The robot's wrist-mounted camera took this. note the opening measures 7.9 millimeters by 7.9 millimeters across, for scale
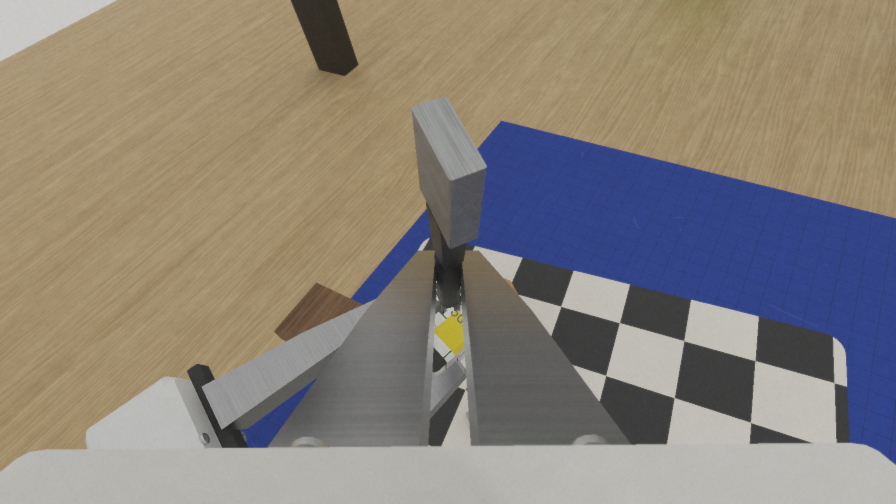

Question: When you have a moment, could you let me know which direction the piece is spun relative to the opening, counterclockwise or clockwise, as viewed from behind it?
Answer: Clockwise
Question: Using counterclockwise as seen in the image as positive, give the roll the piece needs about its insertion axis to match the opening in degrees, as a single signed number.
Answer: 19
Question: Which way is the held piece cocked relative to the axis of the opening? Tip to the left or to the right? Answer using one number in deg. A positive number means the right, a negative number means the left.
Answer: 0
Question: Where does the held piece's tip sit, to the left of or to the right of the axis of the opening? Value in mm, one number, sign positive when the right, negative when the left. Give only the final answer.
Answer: 6
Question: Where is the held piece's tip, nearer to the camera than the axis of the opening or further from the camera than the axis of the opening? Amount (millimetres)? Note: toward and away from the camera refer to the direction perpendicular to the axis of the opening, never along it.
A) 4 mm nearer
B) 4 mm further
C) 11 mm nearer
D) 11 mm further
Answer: A
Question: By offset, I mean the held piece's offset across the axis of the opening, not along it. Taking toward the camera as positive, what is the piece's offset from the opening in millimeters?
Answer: 4 mm
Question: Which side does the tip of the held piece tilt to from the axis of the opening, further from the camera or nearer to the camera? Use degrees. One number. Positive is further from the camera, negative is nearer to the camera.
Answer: 0
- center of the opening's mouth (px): (434, 310)
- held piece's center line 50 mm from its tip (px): (448, 246)
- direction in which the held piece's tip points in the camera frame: [0.00, 0.44, 0.90]
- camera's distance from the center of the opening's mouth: 19.4 cm
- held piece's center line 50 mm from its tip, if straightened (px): (448, 247)
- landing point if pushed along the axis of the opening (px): (448, 317)
